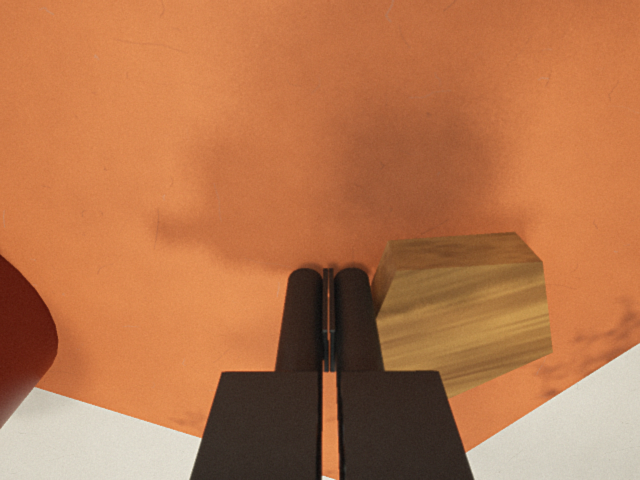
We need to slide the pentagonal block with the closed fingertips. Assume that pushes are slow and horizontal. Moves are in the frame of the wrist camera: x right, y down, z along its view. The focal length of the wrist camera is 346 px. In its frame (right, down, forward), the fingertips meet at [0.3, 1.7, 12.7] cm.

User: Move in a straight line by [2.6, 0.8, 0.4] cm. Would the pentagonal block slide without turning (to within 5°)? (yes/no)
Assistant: yes
